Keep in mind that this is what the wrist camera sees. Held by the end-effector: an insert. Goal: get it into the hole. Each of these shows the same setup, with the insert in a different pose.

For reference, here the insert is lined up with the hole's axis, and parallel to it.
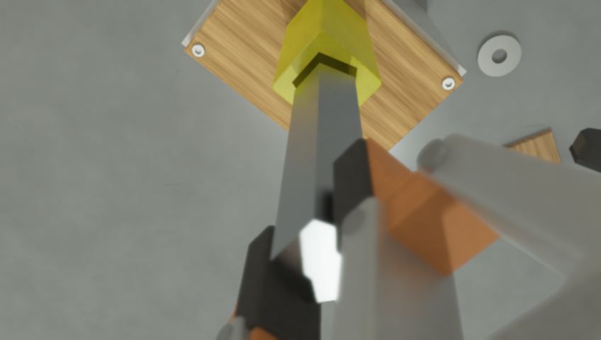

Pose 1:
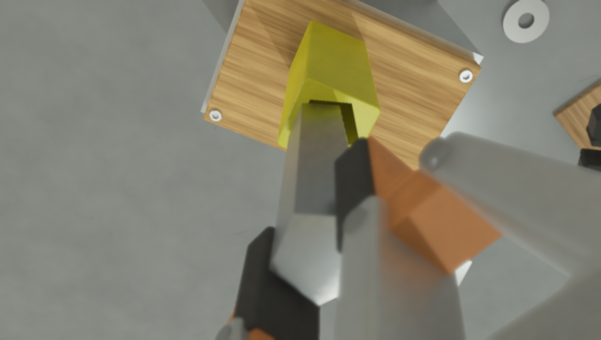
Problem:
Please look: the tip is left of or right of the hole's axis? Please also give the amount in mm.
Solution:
left, 3.0 mm
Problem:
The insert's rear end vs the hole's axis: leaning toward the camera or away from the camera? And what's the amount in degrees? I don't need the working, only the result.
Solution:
toward, 9°
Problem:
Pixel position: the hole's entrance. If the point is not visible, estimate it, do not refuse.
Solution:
(327,127)

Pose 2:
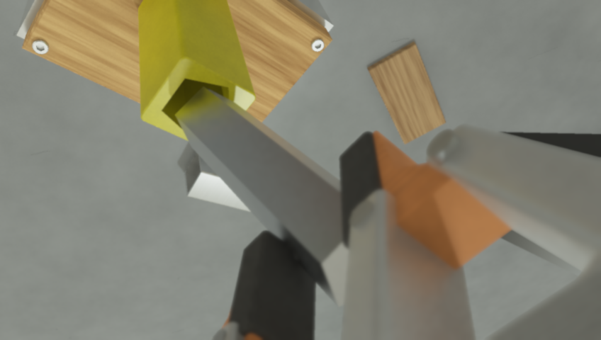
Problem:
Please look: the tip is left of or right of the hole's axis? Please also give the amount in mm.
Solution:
right, 1.8 mm
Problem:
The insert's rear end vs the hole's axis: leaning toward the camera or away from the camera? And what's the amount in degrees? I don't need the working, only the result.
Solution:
toward, 14°
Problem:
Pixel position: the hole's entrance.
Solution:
(199,107)

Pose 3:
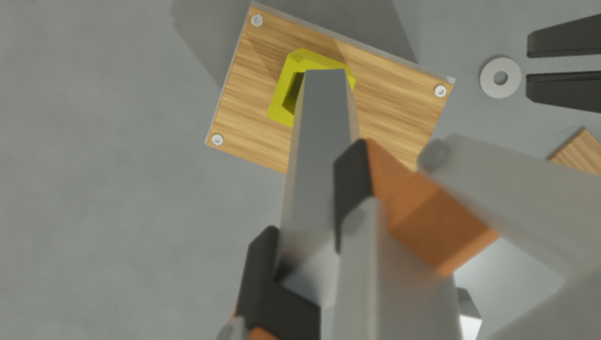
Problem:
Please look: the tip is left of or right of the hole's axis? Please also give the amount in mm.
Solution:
right, 5.7 mm
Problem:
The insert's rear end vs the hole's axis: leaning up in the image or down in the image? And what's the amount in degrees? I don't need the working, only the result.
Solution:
down, 15°
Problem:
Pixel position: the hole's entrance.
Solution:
(310,97)

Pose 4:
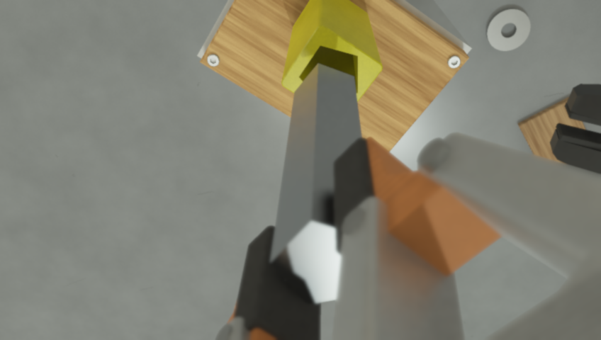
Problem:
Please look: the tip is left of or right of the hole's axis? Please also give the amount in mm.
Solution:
left, 1.7 mm
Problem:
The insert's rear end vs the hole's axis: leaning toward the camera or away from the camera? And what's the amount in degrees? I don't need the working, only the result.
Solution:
0°
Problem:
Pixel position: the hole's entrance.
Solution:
(331,75)

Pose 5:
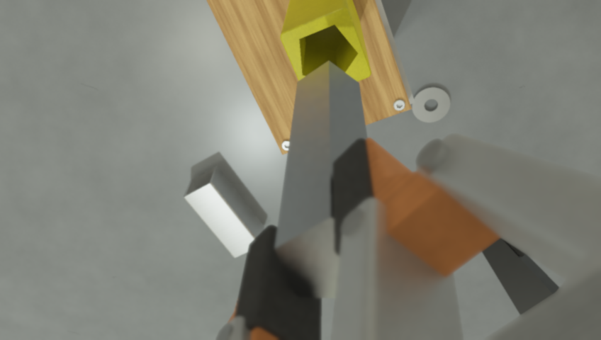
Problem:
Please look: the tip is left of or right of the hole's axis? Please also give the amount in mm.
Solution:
right, 0.4 mm
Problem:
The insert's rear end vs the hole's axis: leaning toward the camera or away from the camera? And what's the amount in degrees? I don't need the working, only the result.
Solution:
0°
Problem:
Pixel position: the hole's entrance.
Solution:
(326,55)

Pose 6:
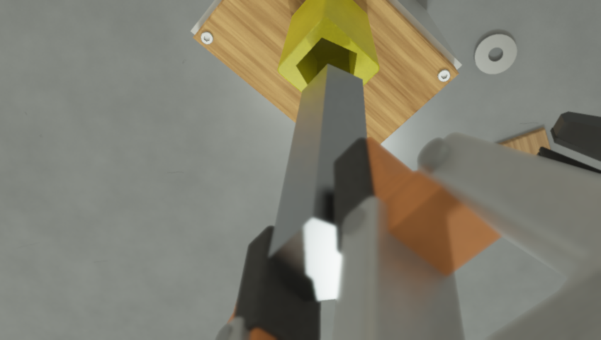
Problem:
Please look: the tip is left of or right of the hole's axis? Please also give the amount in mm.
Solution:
right, 2.1 mm
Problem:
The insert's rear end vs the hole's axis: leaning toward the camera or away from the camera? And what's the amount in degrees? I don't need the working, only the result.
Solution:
0°
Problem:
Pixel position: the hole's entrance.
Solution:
(328,69)

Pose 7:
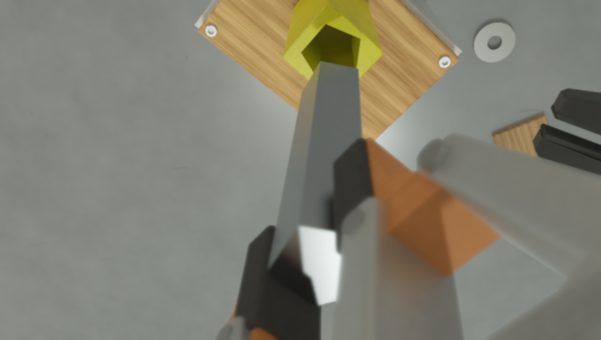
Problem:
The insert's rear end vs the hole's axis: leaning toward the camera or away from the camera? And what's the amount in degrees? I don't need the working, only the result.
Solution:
away, 1°
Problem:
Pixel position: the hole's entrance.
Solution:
(332,55)
